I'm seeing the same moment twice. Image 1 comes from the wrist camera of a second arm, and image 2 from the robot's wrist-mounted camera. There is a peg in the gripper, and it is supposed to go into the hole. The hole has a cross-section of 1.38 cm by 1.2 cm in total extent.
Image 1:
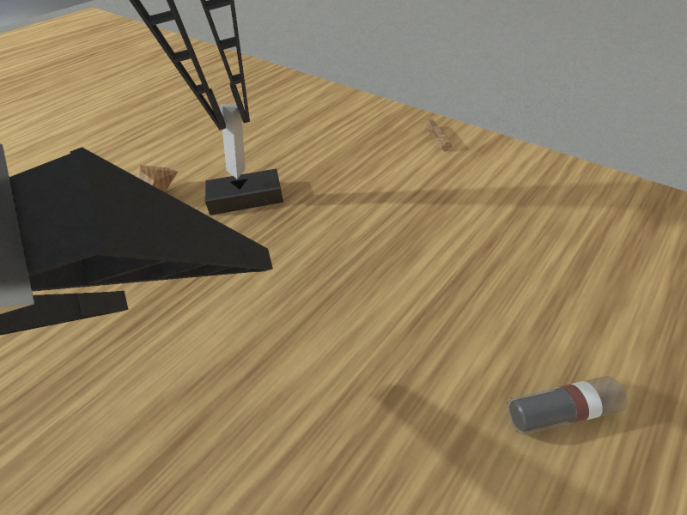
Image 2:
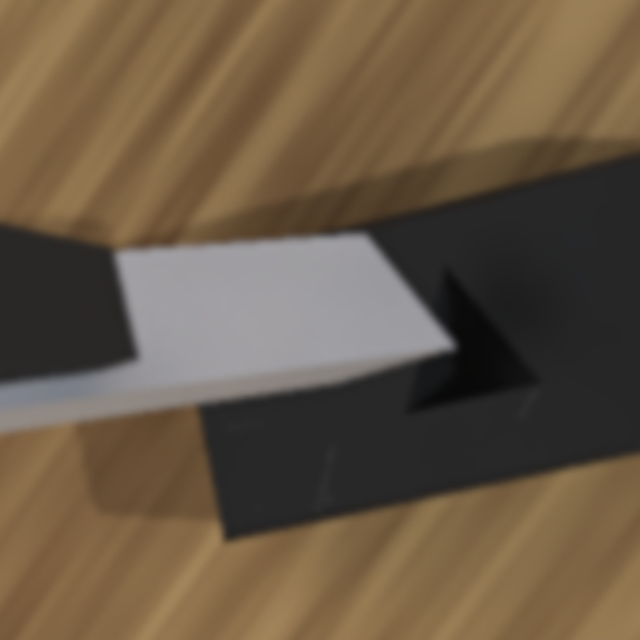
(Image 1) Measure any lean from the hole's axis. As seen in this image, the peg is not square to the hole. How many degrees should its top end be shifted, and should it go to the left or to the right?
9 degrees, to the left

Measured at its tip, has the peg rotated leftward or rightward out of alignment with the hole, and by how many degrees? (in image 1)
Leftward, 9°

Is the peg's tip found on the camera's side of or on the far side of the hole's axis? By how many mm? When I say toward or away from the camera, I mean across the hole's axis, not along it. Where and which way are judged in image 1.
Camera's side, 3.6 mm
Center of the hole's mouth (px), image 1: [239, 183]
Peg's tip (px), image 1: [236, 173]
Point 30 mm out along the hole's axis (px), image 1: [228, 146]
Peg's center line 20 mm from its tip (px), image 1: [234, 147]
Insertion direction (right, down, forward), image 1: [0.05, 0.69, 0.72]
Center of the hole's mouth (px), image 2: [463, 354]
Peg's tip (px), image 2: [384, 321]
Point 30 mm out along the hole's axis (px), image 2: [267, 378]
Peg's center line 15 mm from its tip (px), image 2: [257, 336]
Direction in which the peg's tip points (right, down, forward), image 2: [0.47, -0.03, 0.88]
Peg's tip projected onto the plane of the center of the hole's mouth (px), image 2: [451, 314]
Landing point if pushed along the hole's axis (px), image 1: [239, 186]
